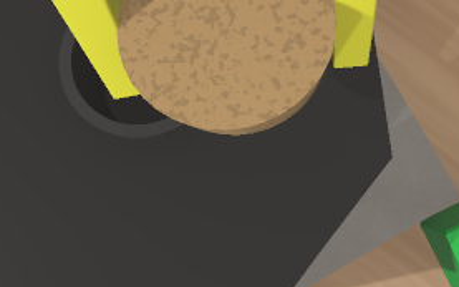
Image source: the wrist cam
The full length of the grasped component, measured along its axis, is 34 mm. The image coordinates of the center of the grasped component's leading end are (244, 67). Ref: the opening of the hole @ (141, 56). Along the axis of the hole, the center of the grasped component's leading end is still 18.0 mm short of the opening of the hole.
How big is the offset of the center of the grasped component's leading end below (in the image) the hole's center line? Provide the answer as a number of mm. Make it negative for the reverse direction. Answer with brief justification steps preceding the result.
Leading end at (244, 67), hole at (141, 56)
Gap along the axis ≈ 18.0 mm
Pushed straight in, it lands at (247, 82)
Its miss has a component of 31.5 px toward the bottom of the picture
Scale that way ≈ 4.88 px/mm
Offset = 31.5 / 4.88 = 6.5 mm
=> 6.5
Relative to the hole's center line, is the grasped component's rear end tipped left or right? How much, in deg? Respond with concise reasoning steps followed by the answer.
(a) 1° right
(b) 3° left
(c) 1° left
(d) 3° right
Leading end at (244, 67)
30 mm back along its center line: (228, 31)
If it were straight, that would be at (238, 30)
The difference has a component of 10.5 px left
At about 7.37 px/mm, that's 10.5 / 7.37 = 1.4 mm
Its rear end leans asin(1.4 / 30) = 3° that way, so its leading end points right
=> b
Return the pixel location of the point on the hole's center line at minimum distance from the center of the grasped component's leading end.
(125, 37)
